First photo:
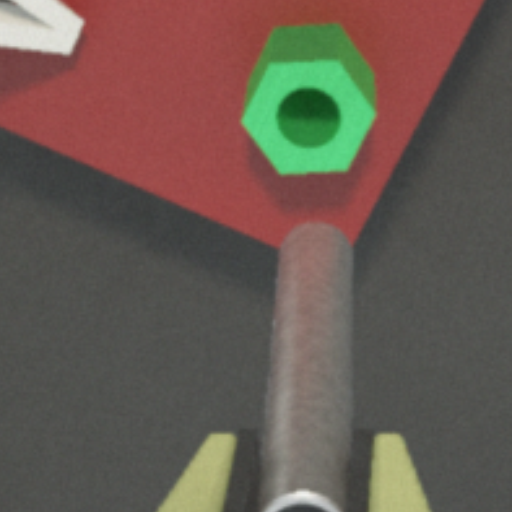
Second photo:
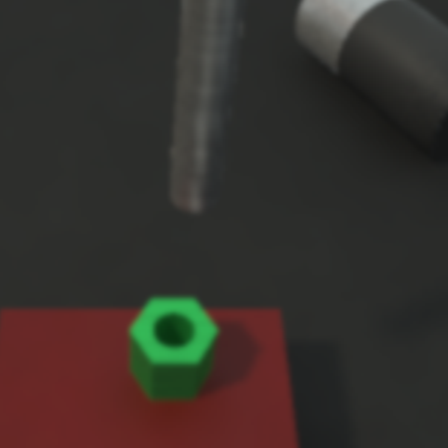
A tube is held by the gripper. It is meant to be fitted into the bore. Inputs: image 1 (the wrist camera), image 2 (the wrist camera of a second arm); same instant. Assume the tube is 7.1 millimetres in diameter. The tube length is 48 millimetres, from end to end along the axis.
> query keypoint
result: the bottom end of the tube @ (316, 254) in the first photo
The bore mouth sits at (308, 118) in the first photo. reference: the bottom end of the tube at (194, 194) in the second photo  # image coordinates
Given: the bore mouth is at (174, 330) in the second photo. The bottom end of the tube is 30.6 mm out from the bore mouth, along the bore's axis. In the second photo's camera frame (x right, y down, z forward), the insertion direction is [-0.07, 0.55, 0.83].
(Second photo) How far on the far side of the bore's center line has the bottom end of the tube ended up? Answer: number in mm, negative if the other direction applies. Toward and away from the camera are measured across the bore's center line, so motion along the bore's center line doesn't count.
2.5
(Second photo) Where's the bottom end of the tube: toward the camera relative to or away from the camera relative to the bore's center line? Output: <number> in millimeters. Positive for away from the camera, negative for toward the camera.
2.5
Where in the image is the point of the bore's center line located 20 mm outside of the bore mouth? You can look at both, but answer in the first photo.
(304, 188)
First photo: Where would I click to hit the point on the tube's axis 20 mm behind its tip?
(311, 352)
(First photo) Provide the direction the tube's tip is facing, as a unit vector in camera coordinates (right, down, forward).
[-0.06, -0.50, 0.86]
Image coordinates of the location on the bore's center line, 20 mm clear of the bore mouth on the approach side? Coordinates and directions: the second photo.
(180, 254)
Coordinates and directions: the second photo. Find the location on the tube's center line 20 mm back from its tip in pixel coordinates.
(205, 82)
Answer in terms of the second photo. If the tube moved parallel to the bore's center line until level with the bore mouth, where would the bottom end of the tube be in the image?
(182, 318)
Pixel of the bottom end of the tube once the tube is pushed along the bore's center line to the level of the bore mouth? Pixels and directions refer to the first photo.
(321, 138)
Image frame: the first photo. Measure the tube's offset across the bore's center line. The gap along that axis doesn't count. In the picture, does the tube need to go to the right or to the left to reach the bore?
It needs to go to the left.
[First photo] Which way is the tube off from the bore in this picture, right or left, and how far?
Right, 1.6 mm
